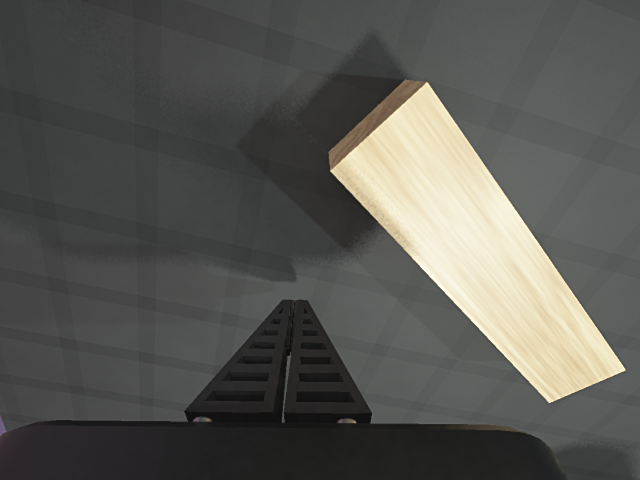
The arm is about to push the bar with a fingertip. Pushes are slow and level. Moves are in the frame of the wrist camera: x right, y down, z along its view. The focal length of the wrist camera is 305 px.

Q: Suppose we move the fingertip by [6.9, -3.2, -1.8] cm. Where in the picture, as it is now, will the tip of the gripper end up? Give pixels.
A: [477, 226]

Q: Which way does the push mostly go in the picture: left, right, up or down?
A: right

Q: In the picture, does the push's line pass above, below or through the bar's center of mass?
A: Above it

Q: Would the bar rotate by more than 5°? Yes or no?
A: Yes

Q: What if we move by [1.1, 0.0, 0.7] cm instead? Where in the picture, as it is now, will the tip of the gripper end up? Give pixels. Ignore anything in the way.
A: [320, 300]

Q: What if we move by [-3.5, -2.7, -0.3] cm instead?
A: [212, 241]
